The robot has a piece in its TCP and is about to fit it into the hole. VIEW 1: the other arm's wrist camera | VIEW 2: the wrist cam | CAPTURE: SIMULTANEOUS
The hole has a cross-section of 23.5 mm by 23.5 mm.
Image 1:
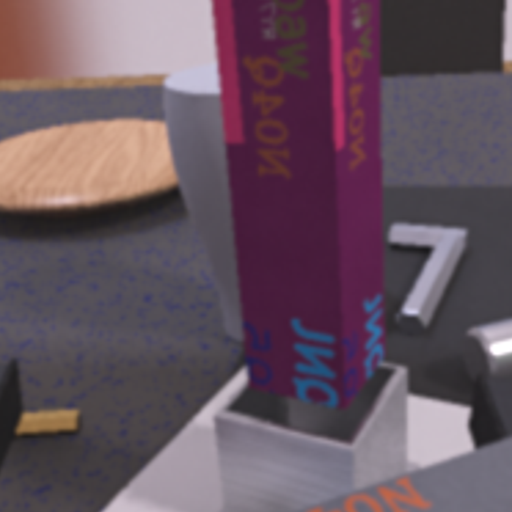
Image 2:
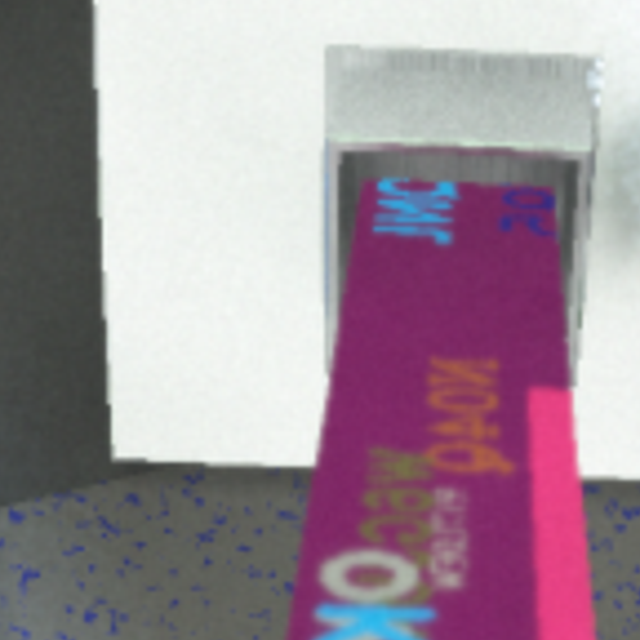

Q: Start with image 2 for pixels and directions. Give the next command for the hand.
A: It's lined up and straight, so push it straight in.
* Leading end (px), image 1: (318, 373)
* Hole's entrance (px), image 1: (313, 389)
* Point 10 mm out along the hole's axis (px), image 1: (310, 340)
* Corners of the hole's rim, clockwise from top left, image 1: (284, 346), (397, 368), (348, 441), (223, 410)
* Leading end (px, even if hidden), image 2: (454, 267)
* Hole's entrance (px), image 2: (454, 265)
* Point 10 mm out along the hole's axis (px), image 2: (453, 306)
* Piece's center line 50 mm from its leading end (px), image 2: (444, 530)
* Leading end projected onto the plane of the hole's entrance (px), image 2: (455, 254)
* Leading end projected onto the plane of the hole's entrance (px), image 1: (319, 390)
